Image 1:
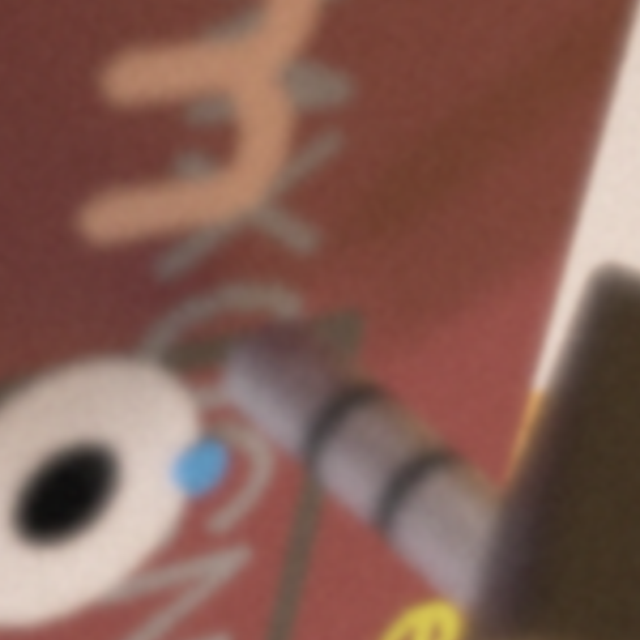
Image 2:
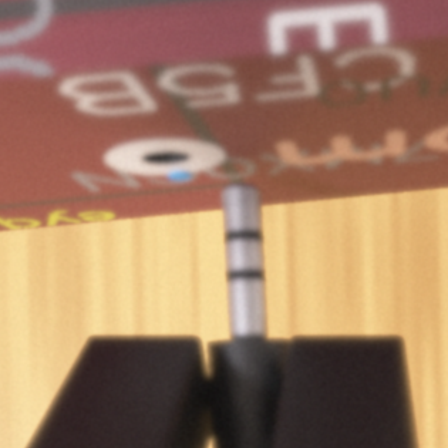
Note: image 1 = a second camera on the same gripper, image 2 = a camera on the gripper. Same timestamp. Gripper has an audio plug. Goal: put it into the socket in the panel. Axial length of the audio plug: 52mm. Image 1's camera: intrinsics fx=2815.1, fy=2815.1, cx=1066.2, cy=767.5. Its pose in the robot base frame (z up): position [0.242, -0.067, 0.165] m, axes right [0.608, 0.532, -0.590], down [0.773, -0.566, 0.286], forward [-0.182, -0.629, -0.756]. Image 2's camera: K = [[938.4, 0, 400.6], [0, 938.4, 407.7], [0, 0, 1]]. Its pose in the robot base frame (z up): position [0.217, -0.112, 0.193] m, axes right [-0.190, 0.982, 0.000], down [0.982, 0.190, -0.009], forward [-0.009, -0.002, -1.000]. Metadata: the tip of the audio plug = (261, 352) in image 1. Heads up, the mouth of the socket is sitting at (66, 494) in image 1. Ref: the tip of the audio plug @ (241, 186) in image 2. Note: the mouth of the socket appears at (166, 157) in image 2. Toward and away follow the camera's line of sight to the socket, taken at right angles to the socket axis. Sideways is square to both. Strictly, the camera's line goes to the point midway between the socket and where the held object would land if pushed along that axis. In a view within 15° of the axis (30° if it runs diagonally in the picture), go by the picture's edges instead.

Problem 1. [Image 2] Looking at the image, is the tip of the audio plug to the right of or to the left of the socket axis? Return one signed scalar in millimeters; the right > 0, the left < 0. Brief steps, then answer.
Tip at (241, 186), socket at (166, 157)
Gap along the axis ≈ 1.7 mm
Pushed straight in, it lands at (239, 167)
Its miss has a component of 72.0 px to the right
Scale that way ≈ 11.63 px/mm
Offset = 72.0 / 11.63 = 6.2 mm
Answer: 6.2

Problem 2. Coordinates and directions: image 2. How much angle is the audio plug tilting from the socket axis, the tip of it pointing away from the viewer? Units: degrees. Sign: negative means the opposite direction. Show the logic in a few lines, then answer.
If it were straight, the audio plug would be seen about 76° from end-on
It's seen about 77° from end-on
Its back end leans 77 - 76 = 1° away from the viewer, so its tip points toward the viewer
Answer: -1

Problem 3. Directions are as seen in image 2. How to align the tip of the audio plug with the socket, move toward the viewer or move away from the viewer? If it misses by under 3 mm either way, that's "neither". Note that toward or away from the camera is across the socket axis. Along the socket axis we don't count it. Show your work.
Image 2: tip at (241, 186), socket at (166, 157)
Image 1: tip at (261, 352), socket at (66, 494)
Let g be the gap along the axis, d the offset away from image 2's camera, and s the offset to the right in image 2
s ≈ 6.2 mm
In image 2 it looks 2.7 mm out along the axis: 0.96 g + 0.28 d - 0.01 s = 2.7
In image 1 it looks -7.4 mm across the axis (down is positive): -0.58 d - 0.81 s = -7.4
Solving: g = 1.7 mm, d = 4.1 mm
Answer: Toward

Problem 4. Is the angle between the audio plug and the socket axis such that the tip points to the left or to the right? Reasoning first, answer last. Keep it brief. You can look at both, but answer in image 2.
Tip at (241, 186)
20 mm back along its center line: (252, 407)
If it were straight, that would be at (262, 406)
The difference has a component of 9.9 px to the left
At about 11.21 px/mm, that's 9.9 / 11.21 = 0.9 mm
Its back end leans asin(0.9 / 20) = 3° that way, so its tip points to the right
Answer: Right
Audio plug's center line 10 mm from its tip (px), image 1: (465, 535)
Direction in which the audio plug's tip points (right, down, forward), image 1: [-0.72, -0.61, 0.32]
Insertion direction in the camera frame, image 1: [-0.73, -0.58, 0.35]
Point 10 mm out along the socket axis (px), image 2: (177, 275)
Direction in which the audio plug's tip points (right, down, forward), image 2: [-0.05, -1.00, 0.00]
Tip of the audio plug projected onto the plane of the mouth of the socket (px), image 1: (228, 325)
